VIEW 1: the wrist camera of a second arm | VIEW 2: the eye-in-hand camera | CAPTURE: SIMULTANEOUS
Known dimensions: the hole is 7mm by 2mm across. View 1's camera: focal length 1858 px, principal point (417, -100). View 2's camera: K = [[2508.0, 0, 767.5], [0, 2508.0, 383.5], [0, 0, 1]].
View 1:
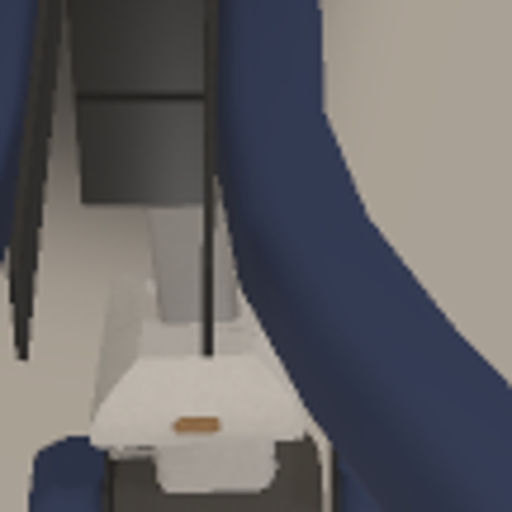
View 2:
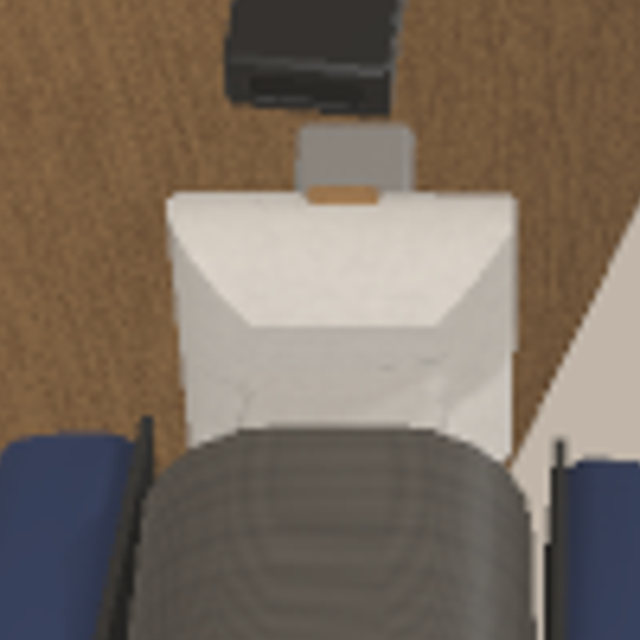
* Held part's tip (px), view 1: (186, 200)
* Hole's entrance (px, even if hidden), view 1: (145, 183)
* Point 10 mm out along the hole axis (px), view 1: (148, 252)
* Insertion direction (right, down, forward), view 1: [0.09, -0.68, -0.73]
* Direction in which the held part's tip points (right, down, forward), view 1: [-0.02, -0.84, -0.53]
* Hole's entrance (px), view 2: (306, 91)
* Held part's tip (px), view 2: (356, 135)
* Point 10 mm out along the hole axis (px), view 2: (285, 227)
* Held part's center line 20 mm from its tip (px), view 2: (346, 364)
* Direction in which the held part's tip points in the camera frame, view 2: [-0.09, -0.68, 0.73]
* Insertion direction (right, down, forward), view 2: [0.02, -0.84, 0.54]
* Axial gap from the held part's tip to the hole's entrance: 2.7 mm
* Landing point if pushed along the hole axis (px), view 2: (361, 99)
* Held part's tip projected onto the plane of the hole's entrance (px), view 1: (186, 181)
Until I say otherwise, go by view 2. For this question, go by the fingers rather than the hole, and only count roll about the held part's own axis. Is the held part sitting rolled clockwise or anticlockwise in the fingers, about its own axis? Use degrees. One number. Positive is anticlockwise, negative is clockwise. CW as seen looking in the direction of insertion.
+2
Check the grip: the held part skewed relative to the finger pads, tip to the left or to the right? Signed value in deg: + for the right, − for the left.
-3
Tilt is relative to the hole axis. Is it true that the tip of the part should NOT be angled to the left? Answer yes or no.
yes
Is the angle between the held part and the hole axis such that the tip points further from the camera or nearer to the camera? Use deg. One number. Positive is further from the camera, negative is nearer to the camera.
+15
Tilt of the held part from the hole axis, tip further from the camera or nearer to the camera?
Further
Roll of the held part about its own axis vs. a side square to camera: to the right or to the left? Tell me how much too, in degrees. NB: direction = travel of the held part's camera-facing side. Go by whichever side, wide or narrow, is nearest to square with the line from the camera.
3° left
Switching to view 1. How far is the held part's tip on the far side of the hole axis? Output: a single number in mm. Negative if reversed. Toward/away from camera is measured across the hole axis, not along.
+0.1
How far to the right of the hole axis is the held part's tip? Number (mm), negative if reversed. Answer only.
+3.2
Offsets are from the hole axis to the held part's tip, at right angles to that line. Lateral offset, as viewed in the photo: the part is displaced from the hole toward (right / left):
Right
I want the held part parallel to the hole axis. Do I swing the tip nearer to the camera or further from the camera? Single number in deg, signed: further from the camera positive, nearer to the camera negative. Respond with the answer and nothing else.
-15
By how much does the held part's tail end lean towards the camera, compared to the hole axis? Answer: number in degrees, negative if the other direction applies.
+15
